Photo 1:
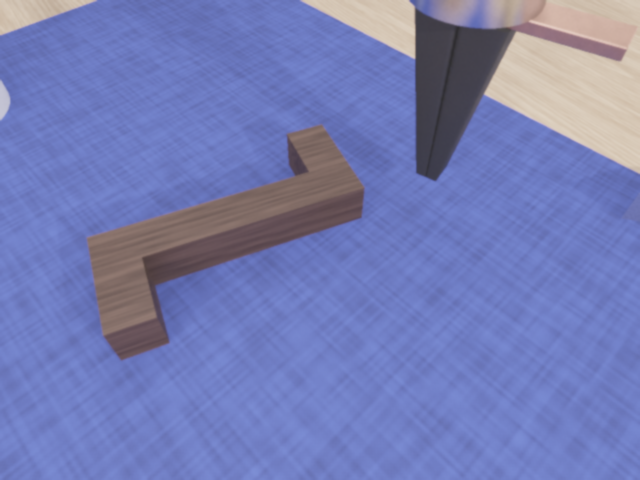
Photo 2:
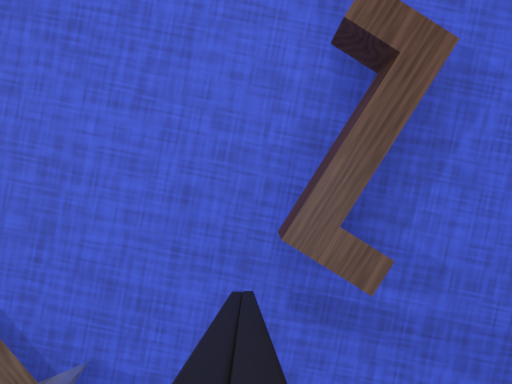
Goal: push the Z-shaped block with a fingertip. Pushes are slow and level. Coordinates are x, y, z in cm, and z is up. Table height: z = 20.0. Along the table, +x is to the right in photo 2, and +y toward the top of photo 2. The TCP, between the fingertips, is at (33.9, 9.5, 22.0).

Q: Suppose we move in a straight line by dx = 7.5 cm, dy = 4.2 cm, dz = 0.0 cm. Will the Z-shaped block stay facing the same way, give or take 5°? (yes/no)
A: no

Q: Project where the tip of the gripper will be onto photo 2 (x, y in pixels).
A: (367, 234)
